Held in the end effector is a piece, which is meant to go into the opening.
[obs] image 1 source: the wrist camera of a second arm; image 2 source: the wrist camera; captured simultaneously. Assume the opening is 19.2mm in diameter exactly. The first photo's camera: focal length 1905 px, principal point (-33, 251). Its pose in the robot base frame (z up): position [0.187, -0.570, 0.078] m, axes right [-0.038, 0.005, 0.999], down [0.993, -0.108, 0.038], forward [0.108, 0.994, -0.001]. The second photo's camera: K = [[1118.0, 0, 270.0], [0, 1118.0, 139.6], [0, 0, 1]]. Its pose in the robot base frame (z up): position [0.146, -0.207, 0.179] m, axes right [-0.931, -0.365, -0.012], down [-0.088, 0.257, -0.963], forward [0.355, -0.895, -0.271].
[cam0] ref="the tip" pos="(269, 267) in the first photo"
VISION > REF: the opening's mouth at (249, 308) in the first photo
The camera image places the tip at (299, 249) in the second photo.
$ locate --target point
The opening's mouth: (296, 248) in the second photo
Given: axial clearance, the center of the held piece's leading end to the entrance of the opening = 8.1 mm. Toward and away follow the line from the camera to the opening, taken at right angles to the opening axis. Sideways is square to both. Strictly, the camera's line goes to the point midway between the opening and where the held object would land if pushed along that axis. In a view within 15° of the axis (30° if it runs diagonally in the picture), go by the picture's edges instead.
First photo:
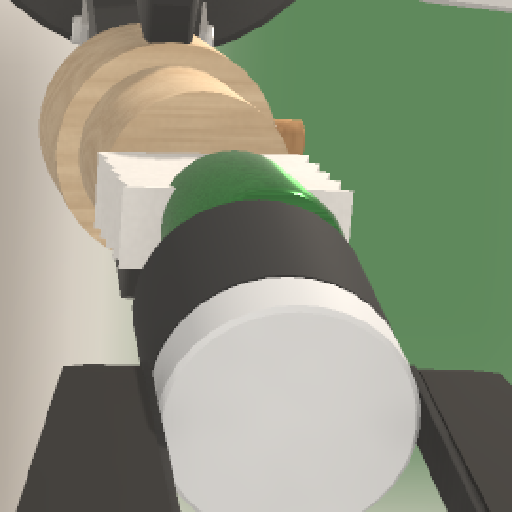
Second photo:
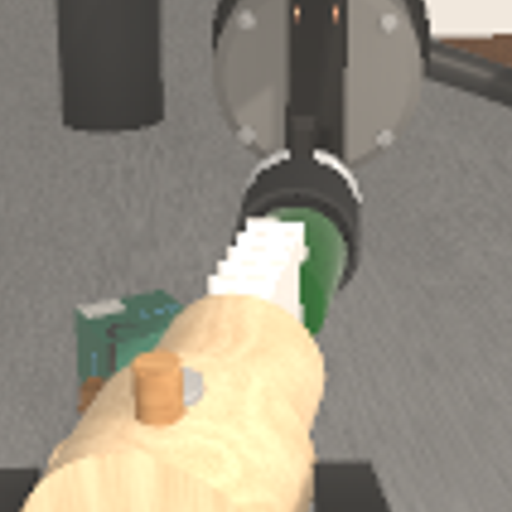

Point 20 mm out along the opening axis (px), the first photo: (223, 228)
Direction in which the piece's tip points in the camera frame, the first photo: [0.08, 0.25, -0.97]
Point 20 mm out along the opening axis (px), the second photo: (291, 295)
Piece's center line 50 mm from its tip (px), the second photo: (219, 415)
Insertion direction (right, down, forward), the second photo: [0.07, -0.29, 0.95]
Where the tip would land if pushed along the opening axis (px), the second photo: (301, 232)
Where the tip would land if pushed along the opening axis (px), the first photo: (282, 301)
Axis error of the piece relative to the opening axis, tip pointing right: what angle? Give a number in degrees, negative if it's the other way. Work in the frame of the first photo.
7.1
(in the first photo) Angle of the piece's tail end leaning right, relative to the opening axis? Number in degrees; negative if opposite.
-7.1
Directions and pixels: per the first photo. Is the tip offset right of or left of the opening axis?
Right
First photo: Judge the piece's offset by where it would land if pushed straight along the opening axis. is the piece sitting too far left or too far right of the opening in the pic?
too far right
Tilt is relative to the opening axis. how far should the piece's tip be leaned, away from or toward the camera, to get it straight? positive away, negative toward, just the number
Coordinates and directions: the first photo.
+7.6°
